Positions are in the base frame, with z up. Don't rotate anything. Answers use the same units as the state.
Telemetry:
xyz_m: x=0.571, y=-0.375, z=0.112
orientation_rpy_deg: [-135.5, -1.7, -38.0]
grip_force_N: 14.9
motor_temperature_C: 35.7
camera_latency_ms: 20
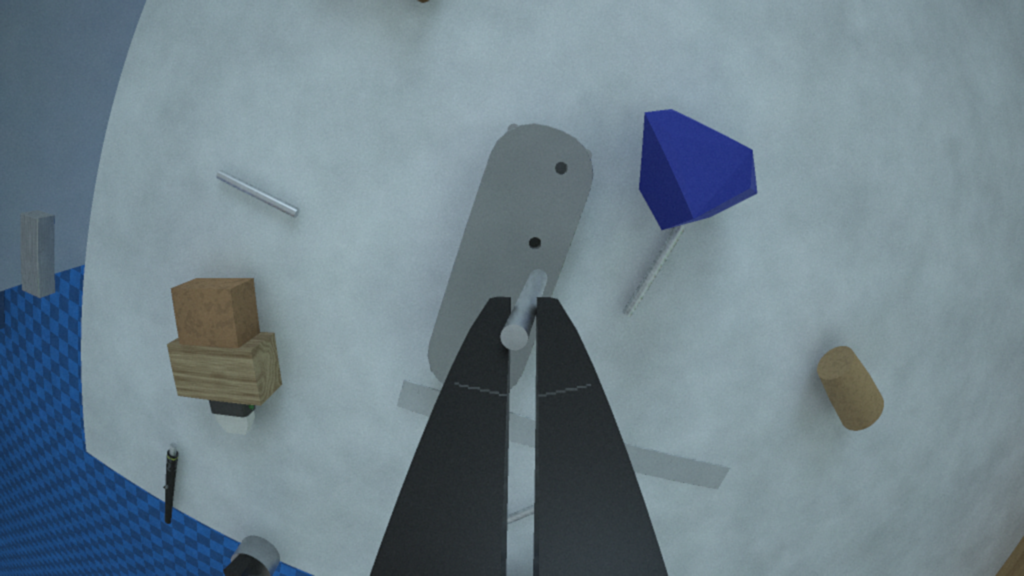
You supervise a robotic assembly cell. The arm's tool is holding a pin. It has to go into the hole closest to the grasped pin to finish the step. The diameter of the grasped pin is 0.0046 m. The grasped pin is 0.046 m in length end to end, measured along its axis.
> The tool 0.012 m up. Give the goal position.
x=0.571, y=-0.375, z=0.124
